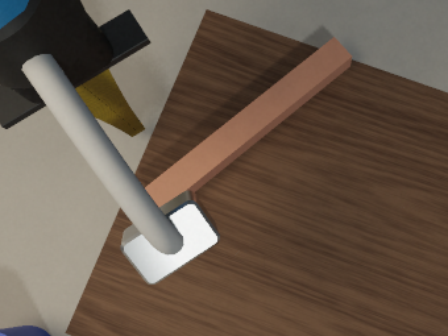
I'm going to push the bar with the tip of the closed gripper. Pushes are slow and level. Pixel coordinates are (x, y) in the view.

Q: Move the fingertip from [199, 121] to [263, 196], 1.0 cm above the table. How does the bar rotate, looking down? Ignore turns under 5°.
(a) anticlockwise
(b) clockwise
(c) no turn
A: a
